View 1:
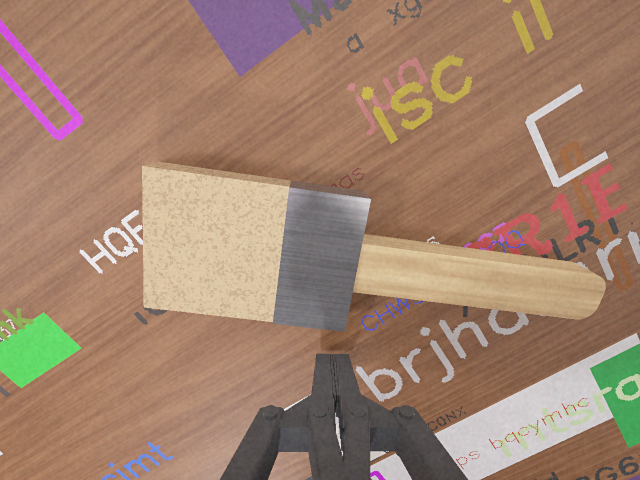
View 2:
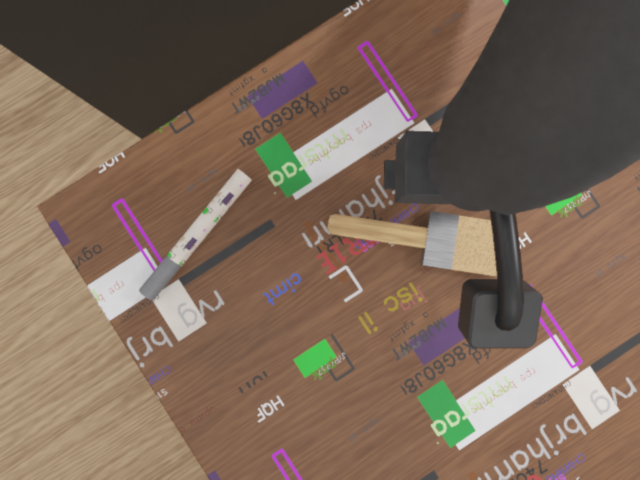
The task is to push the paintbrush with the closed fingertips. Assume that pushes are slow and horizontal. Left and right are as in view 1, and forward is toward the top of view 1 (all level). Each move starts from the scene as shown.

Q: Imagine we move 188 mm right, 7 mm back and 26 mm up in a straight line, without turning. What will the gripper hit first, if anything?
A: Nothing

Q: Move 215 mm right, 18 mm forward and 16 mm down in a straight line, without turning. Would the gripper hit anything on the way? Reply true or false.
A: true

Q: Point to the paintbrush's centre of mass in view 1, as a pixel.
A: (337, 259)

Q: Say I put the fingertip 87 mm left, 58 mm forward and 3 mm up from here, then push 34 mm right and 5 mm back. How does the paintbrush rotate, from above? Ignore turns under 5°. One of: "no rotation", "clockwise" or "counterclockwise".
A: no rotation

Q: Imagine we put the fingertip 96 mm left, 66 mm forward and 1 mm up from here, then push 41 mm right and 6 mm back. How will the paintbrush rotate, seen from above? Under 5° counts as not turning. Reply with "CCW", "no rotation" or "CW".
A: no rotation

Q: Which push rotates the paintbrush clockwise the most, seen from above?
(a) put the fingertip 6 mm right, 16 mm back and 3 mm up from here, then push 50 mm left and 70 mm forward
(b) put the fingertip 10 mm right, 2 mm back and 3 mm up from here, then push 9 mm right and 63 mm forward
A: (a)
